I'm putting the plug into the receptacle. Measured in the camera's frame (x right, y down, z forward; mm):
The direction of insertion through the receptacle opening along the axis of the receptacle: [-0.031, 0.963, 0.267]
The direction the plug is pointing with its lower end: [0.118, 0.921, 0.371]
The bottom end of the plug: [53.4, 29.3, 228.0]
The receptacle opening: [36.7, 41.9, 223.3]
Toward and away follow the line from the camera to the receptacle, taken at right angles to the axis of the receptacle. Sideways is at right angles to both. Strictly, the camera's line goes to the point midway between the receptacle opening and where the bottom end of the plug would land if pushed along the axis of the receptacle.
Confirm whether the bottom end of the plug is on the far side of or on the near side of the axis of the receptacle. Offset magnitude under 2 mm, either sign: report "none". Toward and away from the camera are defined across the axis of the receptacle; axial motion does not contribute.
far side
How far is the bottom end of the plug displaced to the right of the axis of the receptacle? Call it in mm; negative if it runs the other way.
14.2
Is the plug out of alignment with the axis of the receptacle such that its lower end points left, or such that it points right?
right
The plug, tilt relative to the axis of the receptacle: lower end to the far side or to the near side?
far side
